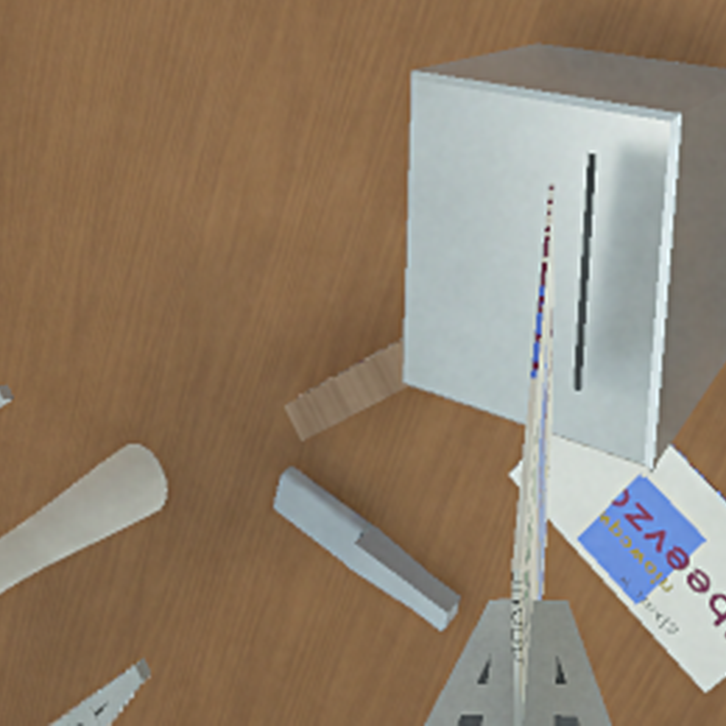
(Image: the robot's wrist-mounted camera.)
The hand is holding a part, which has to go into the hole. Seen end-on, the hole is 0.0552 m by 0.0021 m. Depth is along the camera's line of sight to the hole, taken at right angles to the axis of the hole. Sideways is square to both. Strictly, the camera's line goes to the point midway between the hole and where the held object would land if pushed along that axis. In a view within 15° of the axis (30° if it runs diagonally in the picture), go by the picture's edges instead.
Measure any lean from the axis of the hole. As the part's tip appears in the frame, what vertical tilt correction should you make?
Tip tilted down
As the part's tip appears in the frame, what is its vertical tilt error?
Tip tilted up
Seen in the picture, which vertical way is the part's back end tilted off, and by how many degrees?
Down, 25.1°
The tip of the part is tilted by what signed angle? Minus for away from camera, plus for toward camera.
-12.4°
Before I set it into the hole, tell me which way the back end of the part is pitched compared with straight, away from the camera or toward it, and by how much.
Toward the camera by 12.4°
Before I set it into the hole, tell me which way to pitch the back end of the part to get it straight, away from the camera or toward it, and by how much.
Away from the camera by 12.4°
